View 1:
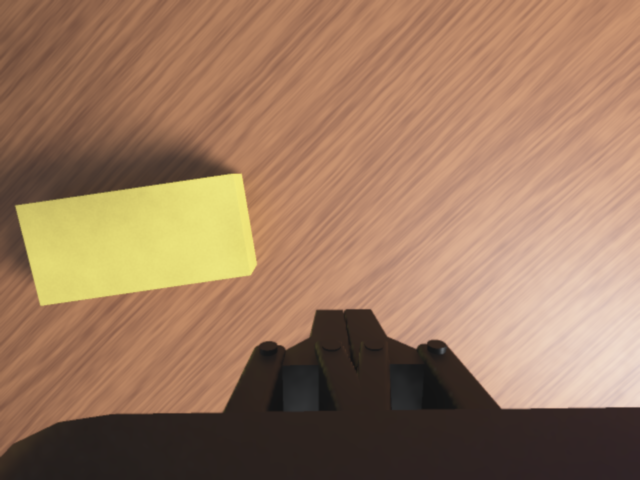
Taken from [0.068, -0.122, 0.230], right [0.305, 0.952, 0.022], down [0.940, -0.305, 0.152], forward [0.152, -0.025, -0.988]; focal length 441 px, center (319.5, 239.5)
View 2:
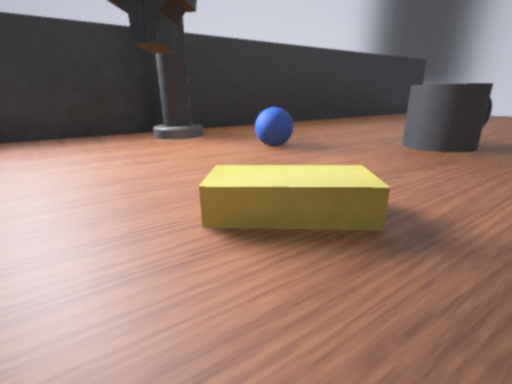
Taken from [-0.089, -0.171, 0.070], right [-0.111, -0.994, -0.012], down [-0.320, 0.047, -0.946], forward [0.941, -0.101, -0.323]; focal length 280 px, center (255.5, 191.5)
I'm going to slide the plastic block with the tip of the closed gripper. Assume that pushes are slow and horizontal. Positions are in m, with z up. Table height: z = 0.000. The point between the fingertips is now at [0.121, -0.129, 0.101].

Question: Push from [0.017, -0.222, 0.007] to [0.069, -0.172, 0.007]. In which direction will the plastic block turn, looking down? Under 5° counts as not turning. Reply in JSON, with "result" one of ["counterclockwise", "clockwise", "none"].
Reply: {"result": "clockwise"}
